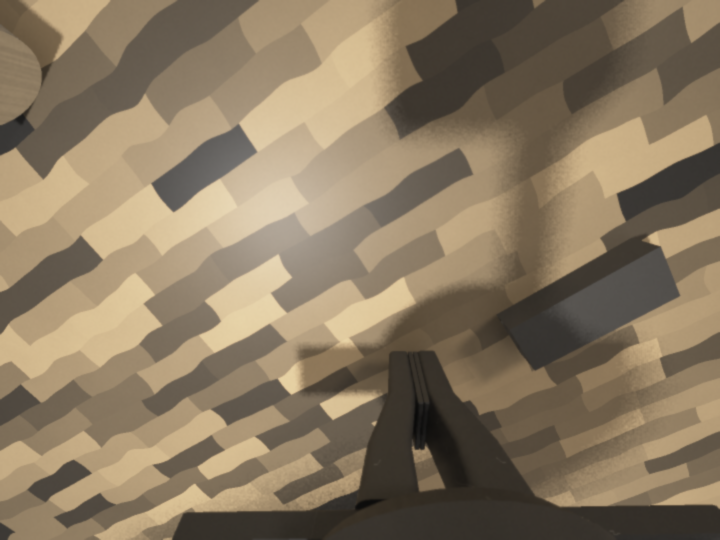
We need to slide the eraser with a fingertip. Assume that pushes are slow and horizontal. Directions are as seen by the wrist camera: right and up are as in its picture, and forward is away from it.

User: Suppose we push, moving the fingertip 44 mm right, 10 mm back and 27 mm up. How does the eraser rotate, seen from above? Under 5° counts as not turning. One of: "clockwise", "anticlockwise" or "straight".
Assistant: clockwise

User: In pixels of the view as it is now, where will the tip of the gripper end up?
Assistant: [542, 304]

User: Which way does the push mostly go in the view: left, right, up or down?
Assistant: right

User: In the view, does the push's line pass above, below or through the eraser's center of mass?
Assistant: Above it
